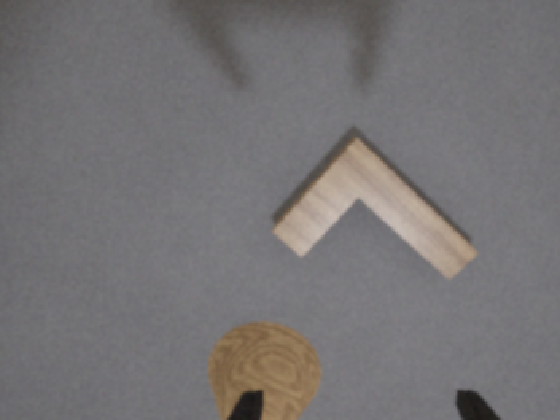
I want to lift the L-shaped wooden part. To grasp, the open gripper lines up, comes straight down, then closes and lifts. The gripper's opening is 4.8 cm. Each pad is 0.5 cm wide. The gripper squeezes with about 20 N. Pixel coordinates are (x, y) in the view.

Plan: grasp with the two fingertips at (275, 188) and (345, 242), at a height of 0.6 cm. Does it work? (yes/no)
yes
